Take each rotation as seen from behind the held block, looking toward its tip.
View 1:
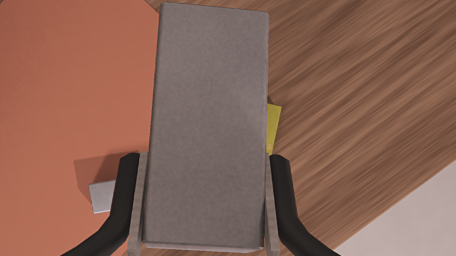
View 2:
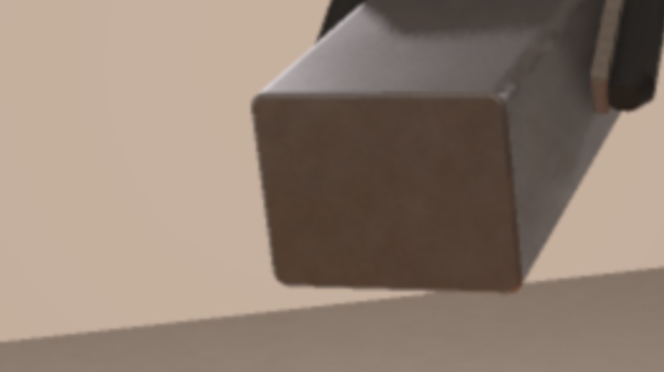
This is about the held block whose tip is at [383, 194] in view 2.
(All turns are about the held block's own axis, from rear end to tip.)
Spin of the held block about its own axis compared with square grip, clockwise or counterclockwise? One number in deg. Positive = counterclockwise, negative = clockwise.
-5
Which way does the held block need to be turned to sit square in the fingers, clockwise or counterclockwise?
Counterclockwise
